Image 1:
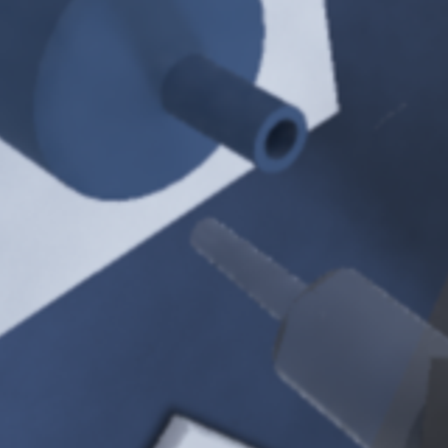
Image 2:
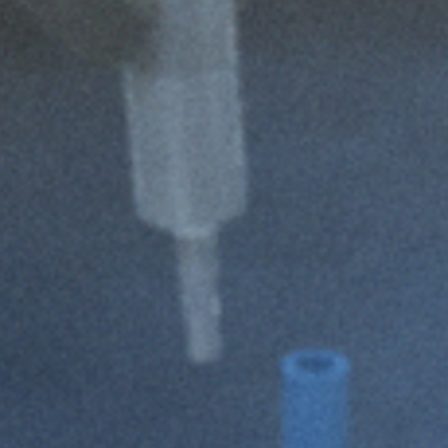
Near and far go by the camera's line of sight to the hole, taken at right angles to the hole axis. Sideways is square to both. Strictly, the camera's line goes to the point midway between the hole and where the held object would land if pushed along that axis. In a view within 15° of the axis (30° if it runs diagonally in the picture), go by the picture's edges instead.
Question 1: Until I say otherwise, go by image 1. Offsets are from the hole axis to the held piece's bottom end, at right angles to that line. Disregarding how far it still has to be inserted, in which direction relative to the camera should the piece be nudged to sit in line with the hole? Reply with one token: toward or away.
away
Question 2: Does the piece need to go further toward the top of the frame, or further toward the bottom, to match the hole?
Further toward the top
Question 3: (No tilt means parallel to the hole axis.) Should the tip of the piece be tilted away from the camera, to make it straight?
Yes
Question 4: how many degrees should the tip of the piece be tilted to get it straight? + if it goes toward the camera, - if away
-3°
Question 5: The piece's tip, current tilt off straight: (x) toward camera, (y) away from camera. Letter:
x
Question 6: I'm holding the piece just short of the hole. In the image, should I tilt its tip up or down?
Down
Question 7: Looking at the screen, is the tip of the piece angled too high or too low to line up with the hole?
Too high
